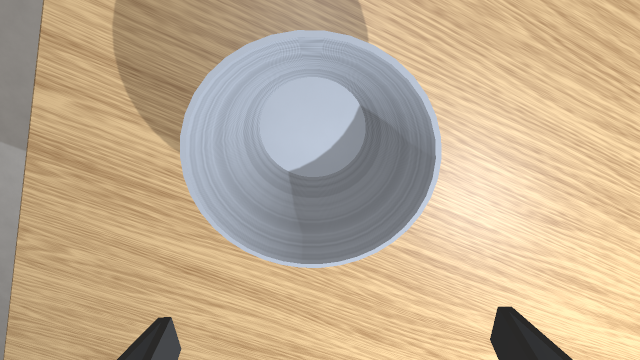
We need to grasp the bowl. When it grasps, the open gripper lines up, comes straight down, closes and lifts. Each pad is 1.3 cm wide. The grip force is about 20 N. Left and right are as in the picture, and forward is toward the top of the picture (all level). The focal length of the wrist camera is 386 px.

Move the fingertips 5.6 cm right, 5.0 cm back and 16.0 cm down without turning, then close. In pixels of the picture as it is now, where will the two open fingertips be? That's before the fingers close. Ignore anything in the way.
[342, 196] and [468, 191]

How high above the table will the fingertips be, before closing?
5.1 cm

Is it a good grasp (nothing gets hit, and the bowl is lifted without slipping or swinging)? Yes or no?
No

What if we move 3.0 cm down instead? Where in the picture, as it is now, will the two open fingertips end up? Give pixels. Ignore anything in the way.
[204, 262] and [459, 253]

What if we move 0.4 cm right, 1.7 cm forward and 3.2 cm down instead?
[209, 219] and [477, 209]

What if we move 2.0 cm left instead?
[106, 333] and [422, 323]

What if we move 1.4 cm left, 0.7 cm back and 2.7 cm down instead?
[165, 283] and [418, 274]

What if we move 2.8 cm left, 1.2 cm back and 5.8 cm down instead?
[159, 242] and [366, 235]

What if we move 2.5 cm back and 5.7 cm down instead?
[228, 266] and [429, 259]

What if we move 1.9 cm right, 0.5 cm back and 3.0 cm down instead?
[260, 274] and [510, 265]
